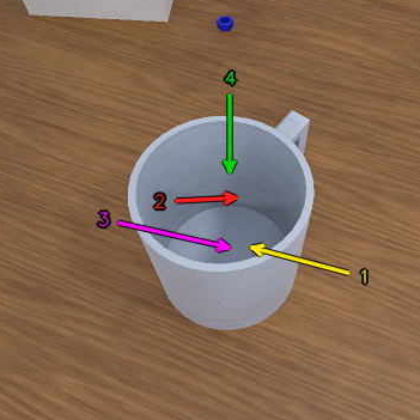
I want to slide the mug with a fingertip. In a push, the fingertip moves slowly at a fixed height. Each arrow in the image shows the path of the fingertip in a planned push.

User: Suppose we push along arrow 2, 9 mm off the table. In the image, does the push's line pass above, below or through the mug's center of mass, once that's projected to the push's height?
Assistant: Above it

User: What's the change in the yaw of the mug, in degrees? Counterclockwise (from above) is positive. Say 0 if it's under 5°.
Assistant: -20
